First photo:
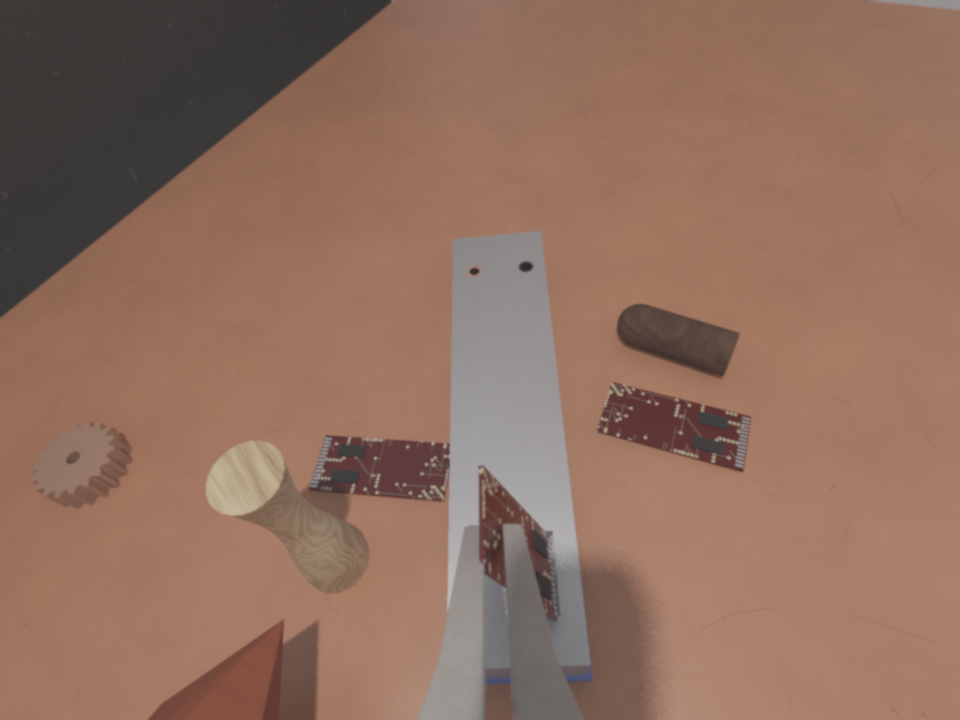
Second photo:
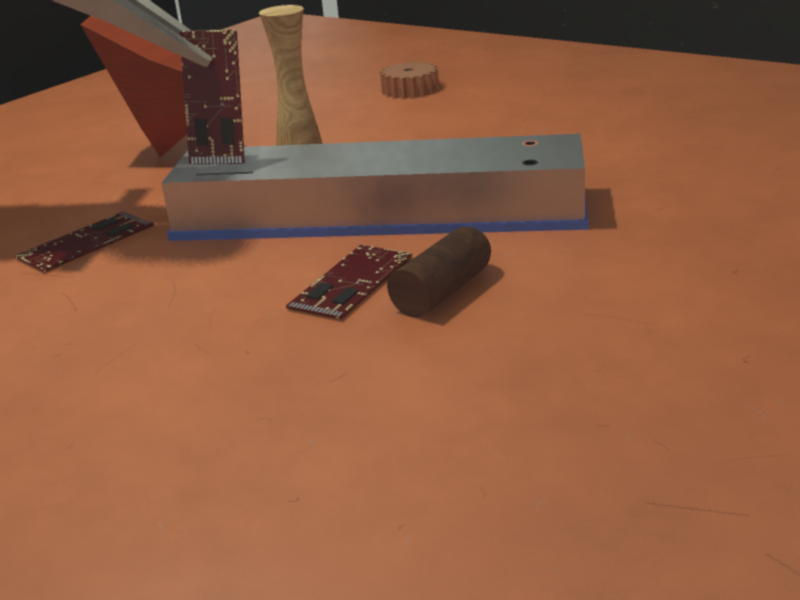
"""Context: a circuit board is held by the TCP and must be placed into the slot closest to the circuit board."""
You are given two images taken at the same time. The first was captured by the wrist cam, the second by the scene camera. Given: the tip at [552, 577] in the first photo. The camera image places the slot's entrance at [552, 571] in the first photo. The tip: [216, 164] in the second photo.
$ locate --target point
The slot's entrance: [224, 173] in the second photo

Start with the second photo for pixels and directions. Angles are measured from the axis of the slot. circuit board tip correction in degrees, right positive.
6

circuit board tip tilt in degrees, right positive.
-6

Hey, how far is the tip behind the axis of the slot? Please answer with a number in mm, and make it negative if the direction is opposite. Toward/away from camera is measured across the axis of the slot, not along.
1

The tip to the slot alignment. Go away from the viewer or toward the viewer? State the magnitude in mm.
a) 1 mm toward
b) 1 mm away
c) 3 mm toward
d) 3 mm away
a

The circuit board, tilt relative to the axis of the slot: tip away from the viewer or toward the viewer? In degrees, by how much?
toward, 15°

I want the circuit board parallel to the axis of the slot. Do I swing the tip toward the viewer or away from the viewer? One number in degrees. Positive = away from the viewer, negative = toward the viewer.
15
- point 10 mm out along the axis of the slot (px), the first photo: [552, 564]
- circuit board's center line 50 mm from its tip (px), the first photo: [504, 535]
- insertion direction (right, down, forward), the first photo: [0.11, 0.57, 0.81]
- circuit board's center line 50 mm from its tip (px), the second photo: [210, 67]
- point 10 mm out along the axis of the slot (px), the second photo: [221, 155]
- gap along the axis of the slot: 5 mm
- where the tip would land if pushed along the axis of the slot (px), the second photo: [218, 173]
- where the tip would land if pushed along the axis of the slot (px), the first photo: [552, 581]

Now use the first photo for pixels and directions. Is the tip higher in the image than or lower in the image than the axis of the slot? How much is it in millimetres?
lower, 3 mm

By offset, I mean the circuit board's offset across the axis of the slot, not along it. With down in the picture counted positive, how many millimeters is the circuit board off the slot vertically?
3 mm
